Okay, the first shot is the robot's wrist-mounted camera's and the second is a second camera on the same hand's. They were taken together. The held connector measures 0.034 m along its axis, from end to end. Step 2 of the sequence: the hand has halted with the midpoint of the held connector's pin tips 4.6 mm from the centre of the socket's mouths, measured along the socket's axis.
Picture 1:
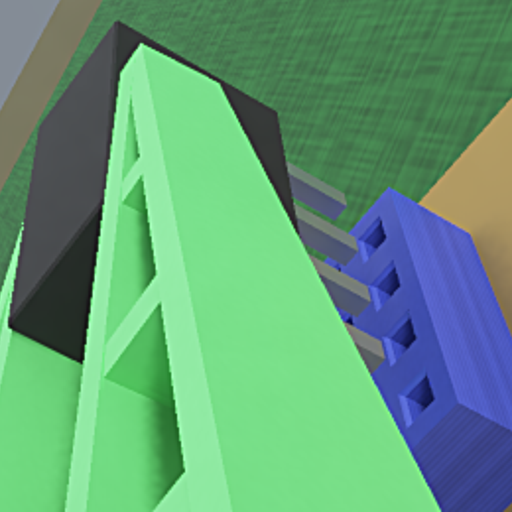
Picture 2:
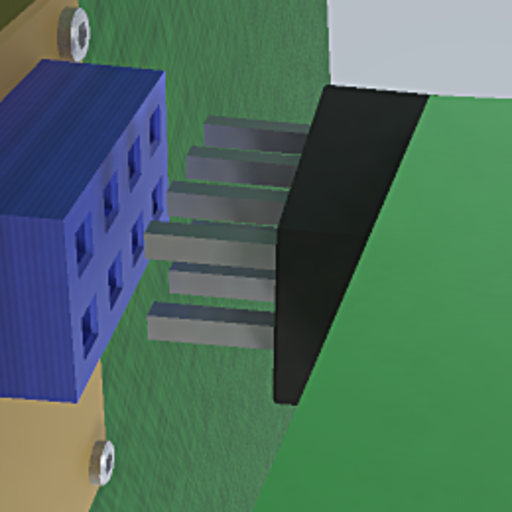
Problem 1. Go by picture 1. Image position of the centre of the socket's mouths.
x=369, y=335
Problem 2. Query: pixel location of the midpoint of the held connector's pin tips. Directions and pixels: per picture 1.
x=333, y=300
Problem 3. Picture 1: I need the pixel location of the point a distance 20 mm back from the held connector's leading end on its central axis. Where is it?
x=179, y=217
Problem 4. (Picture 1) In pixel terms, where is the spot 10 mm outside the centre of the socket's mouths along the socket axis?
x=293, y=295
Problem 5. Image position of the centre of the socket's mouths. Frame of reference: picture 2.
x=125, y=221
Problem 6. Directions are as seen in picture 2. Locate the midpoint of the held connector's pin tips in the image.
x=180, y=217
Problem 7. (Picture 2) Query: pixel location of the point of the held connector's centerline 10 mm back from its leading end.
x=286, y=227
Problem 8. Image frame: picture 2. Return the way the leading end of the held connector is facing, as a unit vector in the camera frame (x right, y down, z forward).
[-0.99, -0.09, -0.05]
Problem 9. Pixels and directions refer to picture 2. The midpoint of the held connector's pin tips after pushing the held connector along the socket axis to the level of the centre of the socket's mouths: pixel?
x=131, y=213
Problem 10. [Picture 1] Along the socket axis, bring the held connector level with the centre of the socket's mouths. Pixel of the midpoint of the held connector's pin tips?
x=367, y=319
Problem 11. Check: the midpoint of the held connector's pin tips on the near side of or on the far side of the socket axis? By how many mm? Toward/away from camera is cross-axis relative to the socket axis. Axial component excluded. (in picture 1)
1.7 mm to the far side
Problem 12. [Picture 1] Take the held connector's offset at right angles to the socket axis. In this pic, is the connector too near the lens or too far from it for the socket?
Too far
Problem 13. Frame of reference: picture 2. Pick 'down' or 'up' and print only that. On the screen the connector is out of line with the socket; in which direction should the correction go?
down
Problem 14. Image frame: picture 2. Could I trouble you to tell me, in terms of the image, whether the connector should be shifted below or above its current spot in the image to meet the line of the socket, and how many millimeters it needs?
Below, 0.8 mm
